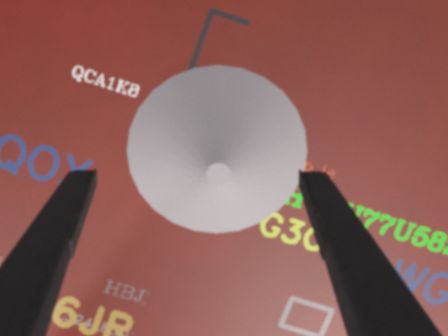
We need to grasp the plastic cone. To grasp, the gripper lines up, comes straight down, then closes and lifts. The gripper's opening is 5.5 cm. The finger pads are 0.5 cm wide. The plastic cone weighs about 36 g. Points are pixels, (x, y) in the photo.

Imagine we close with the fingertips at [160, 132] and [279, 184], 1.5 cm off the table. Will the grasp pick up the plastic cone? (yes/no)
no
